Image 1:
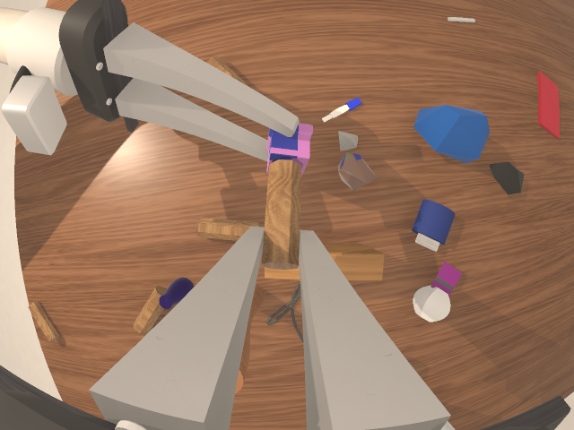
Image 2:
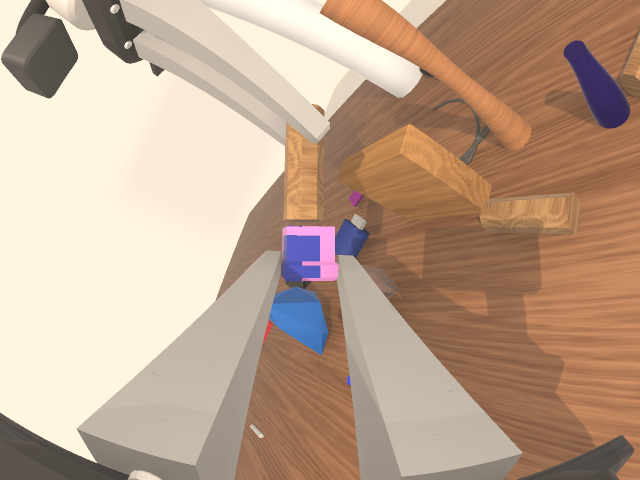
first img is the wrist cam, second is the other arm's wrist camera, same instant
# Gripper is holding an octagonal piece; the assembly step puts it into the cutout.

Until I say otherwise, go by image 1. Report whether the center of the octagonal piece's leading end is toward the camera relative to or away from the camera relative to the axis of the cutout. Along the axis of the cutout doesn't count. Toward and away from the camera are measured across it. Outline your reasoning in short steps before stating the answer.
Image 1: tip at (285, 168), cutout at (287, 165)
Image 2: tip at (303, 220), cutout at (307, 227)
Let g be the gap along the axis, d the offset away from image 1's camera, and s the offset to the right in image 1
s ≈ -1.0 mm
In image 1 it looks 1.3 mm out along the axis: 0.85 g + 0.52 d = 1.3
In image 2 it looks -1.8 mm across the axis (right is positive): 0.96 d - 0.29 s = -1.8
Solving: g = 2.9 mm, d = -2.2 mm
Answer: Toward
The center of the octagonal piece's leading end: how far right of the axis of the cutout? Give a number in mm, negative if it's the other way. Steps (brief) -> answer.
Tip at (285, 168), cutout at (287, 165)
Gap along the axis ≈ 2.9 mm
Pushed straight in, it lands at (285, 163)
Its miss has a component of 1.7 px left
Scale that way ≈ 1.78 px/mm
Offset = 1.7 / 1.78 = 1.0 mm
Answer: -1.0
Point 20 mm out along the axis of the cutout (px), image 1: (285, 197)
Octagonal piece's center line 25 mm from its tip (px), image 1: (282, 209)
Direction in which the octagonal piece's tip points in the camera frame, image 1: [0.04, -0.93, 0.36]
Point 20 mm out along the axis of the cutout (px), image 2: (307, 184)
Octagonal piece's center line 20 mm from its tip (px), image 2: (304, 178)
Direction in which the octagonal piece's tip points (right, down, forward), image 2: [-0.01, 1.00, -0.01]
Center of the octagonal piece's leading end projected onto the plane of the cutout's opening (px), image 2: (303, 226)
